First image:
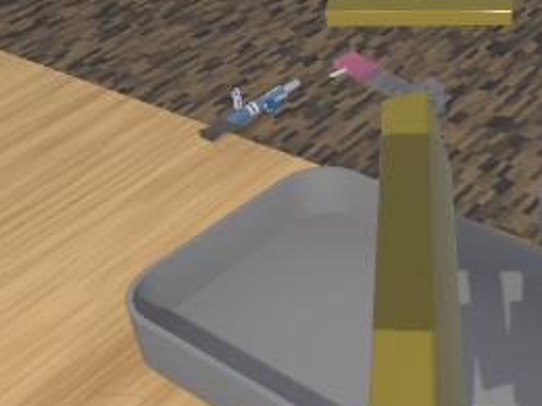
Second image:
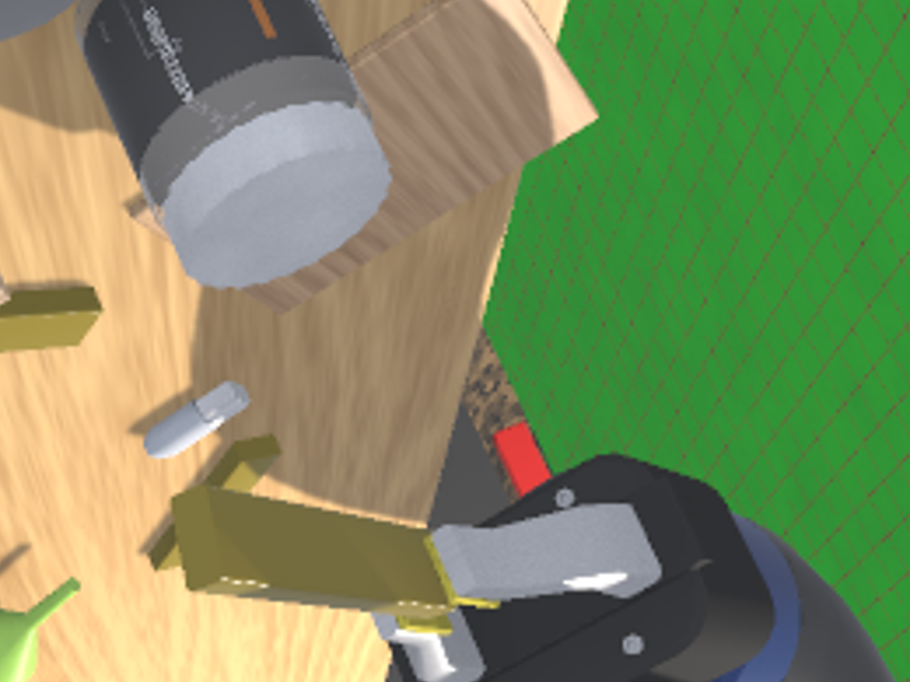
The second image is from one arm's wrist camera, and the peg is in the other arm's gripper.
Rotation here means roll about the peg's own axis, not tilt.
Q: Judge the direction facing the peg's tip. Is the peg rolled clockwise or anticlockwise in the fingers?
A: Clockwise
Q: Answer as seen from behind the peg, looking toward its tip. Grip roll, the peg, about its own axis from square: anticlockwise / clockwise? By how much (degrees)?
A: 12.0 deg anticlockwise
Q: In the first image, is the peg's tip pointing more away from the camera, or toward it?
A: Away
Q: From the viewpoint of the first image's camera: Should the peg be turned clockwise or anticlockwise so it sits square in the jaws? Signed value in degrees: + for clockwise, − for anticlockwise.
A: 12.0
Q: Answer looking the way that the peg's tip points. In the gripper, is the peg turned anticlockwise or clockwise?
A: Anticlockwise
